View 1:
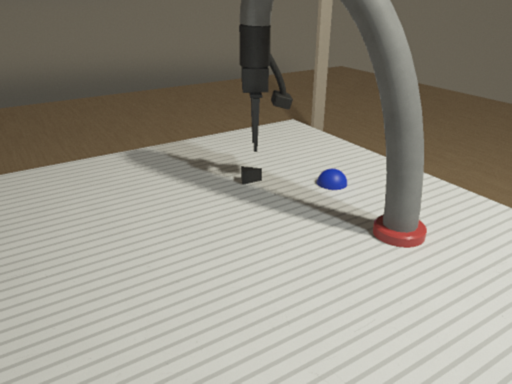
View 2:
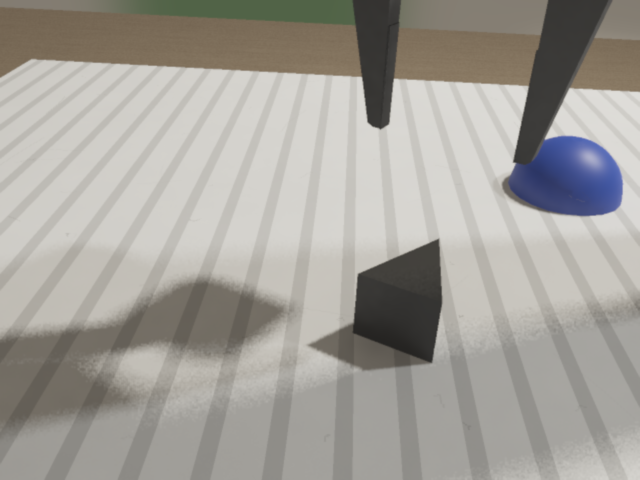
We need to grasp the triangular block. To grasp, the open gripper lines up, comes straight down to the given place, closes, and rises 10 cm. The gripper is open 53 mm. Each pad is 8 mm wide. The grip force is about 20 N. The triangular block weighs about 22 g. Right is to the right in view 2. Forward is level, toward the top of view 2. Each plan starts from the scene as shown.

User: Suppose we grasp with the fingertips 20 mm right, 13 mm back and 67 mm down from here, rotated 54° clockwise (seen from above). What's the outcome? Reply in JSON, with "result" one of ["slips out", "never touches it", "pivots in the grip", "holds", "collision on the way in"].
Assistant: {"result": "never touches it"}

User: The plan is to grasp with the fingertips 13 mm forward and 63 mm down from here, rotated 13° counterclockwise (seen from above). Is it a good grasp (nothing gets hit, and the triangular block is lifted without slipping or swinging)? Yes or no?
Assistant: Yes

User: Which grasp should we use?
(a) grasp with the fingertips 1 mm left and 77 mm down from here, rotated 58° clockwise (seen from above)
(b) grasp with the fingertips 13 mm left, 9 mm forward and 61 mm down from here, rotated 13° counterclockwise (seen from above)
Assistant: (b)

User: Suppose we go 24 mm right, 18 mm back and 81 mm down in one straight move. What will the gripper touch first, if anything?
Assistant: The triangular block

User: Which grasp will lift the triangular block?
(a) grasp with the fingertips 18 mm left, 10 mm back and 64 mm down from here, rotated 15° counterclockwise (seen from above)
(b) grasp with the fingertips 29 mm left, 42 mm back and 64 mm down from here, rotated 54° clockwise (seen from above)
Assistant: (a)

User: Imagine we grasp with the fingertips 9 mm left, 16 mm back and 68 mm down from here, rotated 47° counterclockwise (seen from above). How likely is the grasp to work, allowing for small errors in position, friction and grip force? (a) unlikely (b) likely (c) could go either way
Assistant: c

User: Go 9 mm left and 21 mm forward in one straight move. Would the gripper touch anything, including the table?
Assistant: No

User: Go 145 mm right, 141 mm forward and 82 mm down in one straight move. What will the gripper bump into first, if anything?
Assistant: The dome

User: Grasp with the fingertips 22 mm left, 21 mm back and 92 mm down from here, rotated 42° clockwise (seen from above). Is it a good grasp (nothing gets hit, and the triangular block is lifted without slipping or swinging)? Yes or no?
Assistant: No
